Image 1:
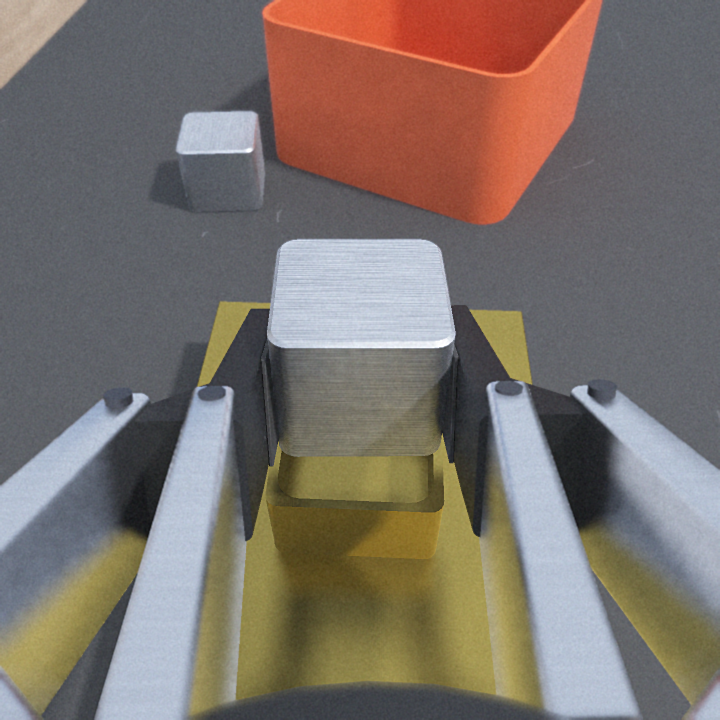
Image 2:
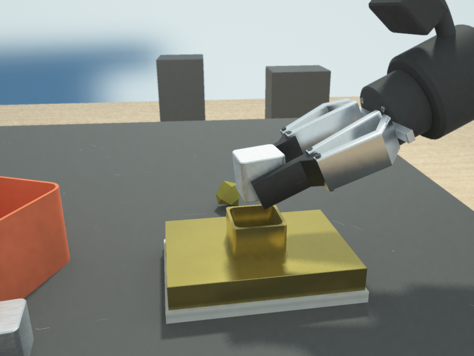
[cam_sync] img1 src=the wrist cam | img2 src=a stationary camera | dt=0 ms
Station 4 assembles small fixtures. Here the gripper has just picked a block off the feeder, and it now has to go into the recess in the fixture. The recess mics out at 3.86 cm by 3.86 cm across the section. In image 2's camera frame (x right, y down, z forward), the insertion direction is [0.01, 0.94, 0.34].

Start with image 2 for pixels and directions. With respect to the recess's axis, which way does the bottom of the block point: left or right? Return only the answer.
right
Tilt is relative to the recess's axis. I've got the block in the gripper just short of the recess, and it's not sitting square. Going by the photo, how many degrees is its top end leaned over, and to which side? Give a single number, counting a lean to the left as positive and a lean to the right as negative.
5°
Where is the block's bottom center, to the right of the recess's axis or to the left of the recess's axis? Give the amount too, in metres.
0.0046 m right
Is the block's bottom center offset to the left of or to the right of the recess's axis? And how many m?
0.0046 m right
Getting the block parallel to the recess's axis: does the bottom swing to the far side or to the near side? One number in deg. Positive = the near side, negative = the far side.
1
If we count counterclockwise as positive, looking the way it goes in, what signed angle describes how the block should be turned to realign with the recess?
-4°
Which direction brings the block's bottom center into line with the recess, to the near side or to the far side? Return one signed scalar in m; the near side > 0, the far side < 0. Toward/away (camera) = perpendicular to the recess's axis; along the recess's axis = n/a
0.0015
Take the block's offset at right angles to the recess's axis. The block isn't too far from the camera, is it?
Yes, it is.
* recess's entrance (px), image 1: (358, 435)
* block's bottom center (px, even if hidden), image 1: (359, 399)
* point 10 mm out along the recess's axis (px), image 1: (358, 411)
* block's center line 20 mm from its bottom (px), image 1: (359, 333)
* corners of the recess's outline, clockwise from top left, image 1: (292, 376), (431, 381), (434, 504), (274, 497)
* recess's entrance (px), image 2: (255, 215)
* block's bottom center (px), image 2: (261, 191)
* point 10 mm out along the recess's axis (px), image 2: (255, 204)
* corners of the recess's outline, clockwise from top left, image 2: (228, 207), (272, 204), (284, 224), (235, 228)
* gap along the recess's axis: 0.0210 m
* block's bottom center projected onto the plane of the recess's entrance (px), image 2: (260, 215)
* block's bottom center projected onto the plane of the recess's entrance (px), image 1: (359, 450)
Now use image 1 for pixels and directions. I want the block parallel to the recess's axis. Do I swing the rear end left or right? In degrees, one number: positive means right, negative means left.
-1
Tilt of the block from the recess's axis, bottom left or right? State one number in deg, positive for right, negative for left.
-1
